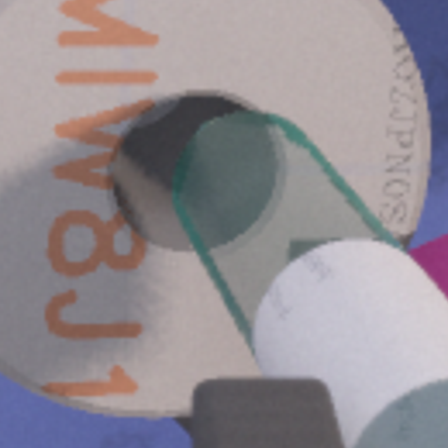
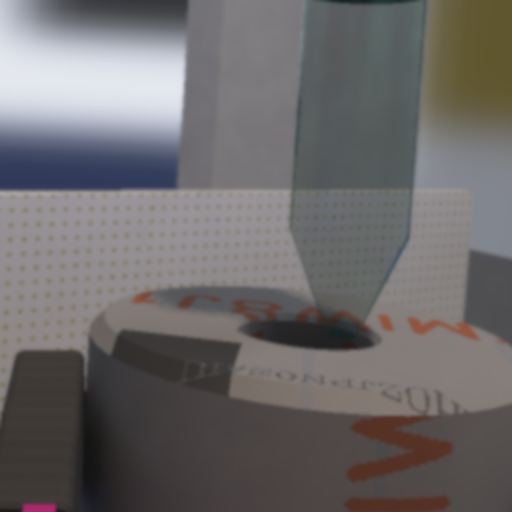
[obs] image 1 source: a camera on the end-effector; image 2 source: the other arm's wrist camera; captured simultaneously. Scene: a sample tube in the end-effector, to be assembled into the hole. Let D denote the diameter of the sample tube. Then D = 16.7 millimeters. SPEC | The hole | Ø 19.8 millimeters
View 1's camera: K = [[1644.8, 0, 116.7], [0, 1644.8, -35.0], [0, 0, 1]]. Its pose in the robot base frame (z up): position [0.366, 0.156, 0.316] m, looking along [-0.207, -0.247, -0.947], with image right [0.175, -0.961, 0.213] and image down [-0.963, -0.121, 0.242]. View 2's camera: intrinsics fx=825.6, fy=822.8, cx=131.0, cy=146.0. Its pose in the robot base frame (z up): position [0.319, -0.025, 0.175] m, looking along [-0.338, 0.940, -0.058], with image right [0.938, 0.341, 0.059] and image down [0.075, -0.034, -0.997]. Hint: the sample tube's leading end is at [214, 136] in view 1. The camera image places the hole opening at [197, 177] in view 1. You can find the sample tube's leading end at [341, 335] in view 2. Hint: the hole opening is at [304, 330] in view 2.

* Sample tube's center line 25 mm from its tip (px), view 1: [272, 221]
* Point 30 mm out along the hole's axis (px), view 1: [266, 288]
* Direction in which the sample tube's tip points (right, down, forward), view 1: [-0.18, -0.25, 0.95]
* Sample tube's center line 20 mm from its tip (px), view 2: [350, 197]
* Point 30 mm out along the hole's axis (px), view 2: [318, 126]
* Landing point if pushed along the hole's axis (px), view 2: [341, 336]
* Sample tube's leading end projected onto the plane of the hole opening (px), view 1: [213, 135]
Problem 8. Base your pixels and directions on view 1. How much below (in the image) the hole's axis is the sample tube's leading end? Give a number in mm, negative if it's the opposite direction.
-5.0
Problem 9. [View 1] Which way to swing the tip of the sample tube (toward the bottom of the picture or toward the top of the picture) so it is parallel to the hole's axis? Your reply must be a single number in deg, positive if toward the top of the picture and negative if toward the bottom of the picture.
0.0
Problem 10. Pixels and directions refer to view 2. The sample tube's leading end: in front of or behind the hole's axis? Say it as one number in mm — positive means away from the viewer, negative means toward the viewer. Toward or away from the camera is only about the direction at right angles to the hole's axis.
-1.5
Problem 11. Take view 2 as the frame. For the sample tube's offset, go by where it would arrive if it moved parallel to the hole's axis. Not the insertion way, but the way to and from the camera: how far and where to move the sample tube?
1.5 mm farther from the camera
